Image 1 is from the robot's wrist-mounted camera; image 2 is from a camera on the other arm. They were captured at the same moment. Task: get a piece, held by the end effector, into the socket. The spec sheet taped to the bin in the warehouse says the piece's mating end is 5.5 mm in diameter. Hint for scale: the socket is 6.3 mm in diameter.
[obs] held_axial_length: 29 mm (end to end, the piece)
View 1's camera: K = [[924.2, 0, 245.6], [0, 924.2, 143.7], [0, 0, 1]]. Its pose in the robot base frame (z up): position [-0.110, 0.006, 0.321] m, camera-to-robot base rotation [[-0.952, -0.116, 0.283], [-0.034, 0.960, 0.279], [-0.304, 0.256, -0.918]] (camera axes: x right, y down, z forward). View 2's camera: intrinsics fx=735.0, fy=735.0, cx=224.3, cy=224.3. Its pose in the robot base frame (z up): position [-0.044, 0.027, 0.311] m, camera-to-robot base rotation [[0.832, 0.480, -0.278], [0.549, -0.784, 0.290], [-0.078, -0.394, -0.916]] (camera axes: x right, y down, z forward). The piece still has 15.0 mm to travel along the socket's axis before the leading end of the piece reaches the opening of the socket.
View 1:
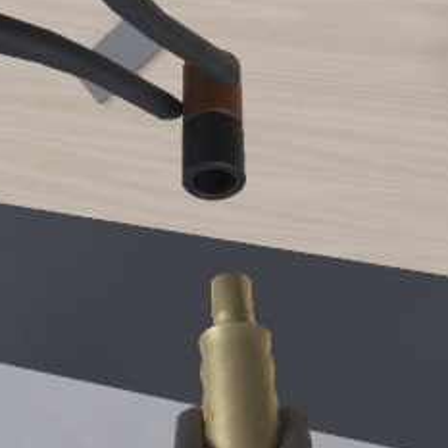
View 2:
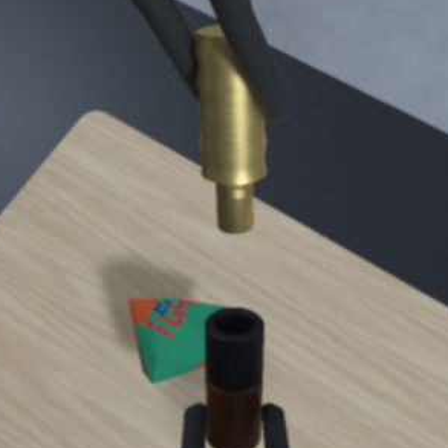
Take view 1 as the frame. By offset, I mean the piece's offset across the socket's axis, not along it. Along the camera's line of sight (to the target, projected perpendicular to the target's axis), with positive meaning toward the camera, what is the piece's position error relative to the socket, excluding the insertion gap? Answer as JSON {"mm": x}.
{"mm": -2.7}
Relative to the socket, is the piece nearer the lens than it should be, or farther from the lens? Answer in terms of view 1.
Farther
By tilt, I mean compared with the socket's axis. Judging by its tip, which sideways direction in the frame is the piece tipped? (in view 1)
Left
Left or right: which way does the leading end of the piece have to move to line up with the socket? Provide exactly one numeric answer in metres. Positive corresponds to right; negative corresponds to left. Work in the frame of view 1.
-0.0021
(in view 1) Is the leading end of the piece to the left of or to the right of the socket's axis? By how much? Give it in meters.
Right, 0.0021 m
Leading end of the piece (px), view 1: x=230, y=282
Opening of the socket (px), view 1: x=213, y=183
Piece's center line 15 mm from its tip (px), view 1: x=238, y=383
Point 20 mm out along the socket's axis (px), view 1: x=215, y=304
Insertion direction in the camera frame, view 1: [-0.03, -0.78, 0.63]
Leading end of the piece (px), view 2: x=235, y=226
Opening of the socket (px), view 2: x=234, y=322
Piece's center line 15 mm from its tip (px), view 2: x=232, y=131
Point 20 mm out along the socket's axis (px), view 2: x=235, y=206
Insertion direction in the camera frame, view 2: [0.00, 0.89, 0.45]
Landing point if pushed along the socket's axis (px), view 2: x=234, y=310
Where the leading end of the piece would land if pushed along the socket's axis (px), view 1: x=228, y=194
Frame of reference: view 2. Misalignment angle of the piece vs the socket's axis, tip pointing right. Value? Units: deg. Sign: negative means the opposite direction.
1.9
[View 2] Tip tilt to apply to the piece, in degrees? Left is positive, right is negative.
+1.9°
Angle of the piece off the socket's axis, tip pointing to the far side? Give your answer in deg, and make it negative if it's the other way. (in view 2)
-1.4
